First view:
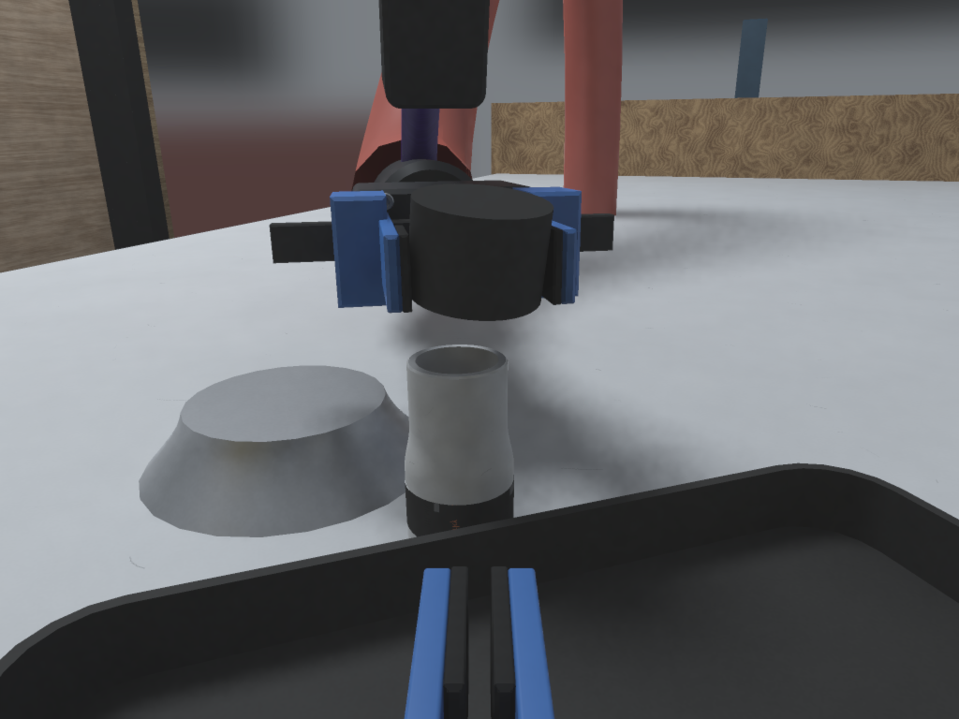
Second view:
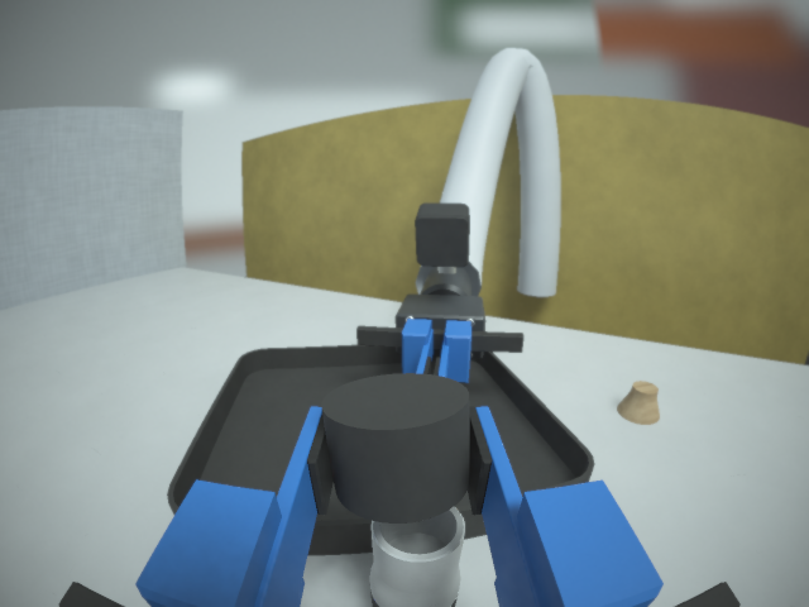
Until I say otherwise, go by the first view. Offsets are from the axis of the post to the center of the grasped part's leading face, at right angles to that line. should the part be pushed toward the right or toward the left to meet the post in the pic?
toward the left
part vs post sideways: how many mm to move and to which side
4.0 mm, left
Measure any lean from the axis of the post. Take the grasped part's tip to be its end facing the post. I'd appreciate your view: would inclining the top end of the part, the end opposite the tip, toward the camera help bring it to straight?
No
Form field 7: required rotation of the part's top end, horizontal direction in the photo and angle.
Left, 5°
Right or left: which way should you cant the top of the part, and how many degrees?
Left, 5 degrees
